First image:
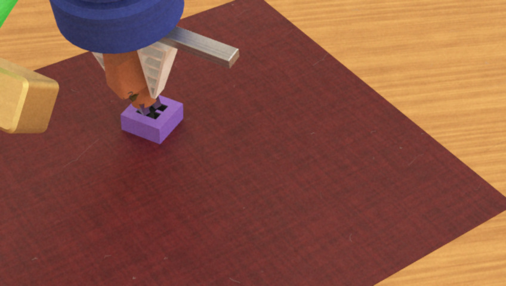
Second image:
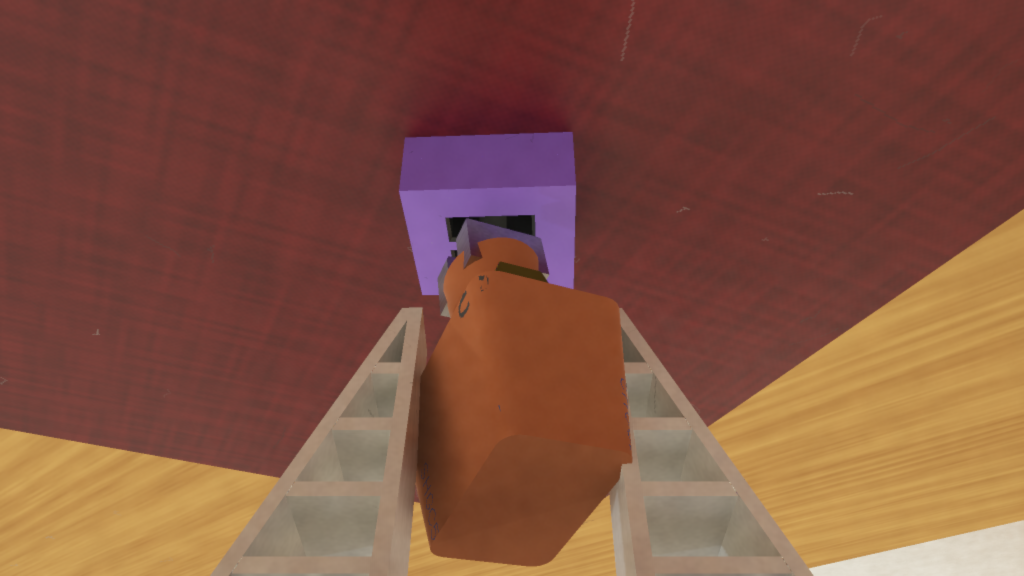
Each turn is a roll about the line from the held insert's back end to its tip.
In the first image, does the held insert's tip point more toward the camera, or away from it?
Away
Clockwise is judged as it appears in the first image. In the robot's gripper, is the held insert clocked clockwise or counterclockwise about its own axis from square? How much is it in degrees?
Clockwise, 24 deg
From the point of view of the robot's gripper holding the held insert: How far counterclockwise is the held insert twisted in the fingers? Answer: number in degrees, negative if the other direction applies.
-24
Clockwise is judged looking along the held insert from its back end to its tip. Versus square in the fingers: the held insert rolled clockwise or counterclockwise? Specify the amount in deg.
Clockwise, 24 deg
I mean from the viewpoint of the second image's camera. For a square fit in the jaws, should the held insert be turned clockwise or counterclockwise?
Counterclockwise
